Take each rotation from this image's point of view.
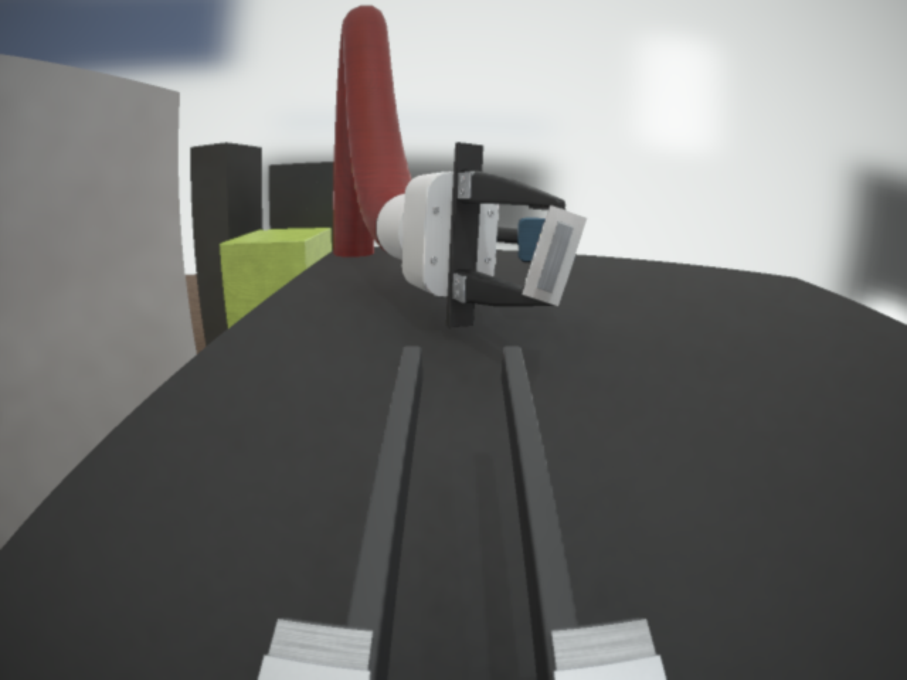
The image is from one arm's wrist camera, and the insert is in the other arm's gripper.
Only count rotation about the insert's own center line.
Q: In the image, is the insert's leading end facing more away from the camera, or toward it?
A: toward
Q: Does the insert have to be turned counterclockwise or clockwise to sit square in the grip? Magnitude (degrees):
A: 13° counterclockwise
